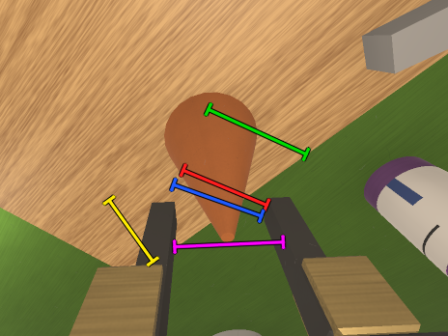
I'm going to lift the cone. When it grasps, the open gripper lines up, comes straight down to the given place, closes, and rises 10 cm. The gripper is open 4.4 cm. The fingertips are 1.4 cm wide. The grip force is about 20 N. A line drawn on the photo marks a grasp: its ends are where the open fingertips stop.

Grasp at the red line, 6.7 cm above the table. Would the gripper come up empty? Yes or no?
No
